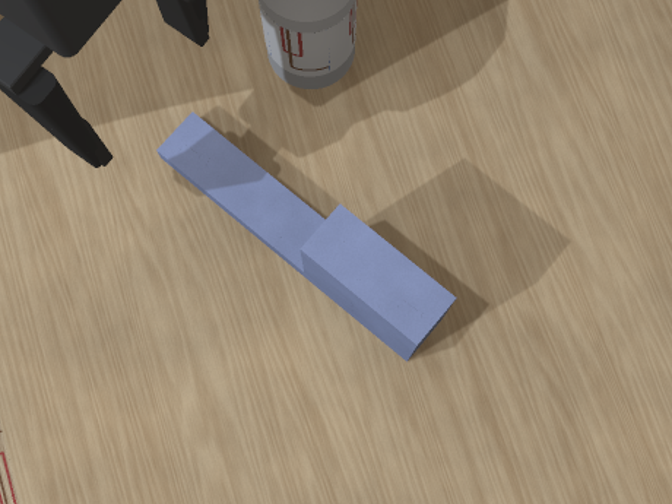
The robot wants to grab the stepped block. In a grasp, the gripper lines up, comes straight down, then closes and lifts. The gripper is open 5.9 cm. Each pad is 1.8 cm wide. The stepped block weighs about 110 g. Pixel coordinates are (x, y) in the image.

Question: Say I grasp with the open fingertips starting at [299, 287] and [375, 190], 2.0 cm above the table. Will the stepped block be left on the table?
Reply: No.
